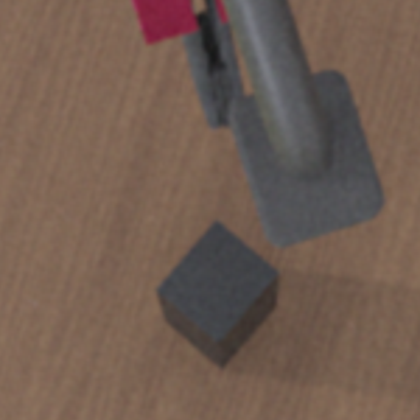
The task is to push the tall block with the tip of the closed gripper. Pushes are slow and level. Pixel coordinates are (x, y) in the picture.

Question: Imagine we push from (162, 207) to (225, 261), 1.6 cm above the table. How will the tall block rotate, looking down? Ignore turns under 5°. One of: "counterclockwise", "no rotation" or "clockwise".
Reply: clockwise
